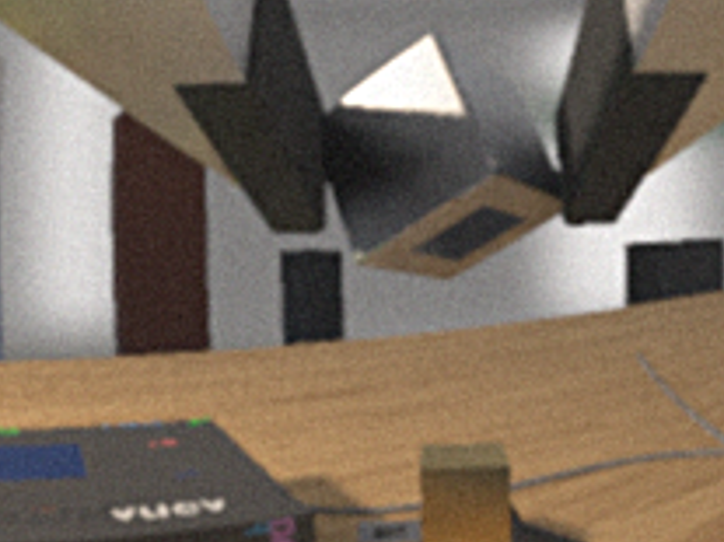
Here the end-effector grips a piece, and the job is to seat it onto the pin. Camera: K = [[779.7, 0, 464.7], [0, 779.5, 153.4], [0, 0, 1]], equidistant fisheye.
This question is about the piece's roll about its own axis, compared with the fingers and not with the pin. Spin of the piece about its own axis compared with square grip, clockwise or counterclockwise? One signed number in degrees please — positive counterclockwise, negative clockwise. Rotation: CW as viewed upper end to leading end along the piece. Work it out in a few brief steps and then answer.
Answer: Across its leading end, its midline runs from (404, 274) to (541, 191)
Square in the fingers, that would run from (387, 263) to (549, 207)
So it's rolled about 34° clockwise
So: -34
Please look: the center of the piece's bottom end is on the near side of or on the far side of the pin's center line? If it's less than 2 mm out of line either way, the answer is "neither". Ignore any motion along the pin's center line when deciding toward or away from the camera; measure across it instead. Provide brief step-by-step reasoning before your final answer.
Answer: Leading end at (470, 235), pin at (463, 455)
Gap along the axis ≈ 28.1 mm
Pushed straight on, it lands at (476, 454)
Its miss has a component of 0.1 px to the far side
Scale that way ≈ 2.21 px/mm
Offset = 0.1 / 2.21 = 0.0 mm
So: neither
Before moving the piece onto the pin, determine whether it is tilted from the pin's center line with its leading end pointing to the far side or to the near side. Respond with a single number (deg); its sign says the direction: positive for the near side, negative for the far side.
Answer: 22
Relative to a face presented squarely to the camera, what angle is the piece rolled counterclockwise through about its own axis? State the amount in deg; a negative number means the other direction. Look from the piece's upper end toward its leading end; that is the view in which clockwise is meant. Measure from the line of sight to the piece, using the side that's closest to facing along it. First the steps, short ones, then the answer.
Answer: Across its leading end, its midline runs from (404, 274) to (541, 191)
Square to the camera, that would run from (390, 267) to (550, 201)
So it's rolled about 24° clockwise
So: -24
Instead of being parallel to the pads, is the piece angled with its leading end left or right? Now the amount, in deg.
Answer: 19° right
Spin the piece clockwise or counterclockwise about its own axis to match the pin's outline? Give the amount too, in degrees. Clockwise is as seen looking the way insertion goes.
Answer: 30° counterclockwise
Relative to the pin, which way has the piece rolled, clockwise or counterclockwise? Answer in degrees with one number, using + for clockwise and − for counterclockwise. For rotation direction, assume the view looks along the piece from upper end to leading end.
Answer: 30
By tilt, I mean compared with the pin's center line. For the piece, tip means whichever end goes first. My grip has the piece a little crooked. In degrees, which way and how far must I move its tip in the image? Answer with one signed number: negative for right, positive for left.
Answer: 19°
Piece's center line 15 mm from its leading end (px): (429, 136)
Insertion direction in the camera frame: [0.03, 0.99, -0.10]
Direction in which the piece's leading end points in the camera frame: [0.36, 0.82, -0.44]
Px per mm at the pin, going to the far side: 2.2
